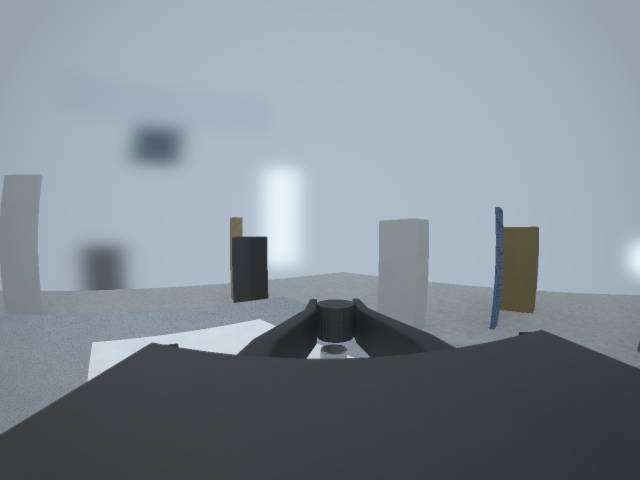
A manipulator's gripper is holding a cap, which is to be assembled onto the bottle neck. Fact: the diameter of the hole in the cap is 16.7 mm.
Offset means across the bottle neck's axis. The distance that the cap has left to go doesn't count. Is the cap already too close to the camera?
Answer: No
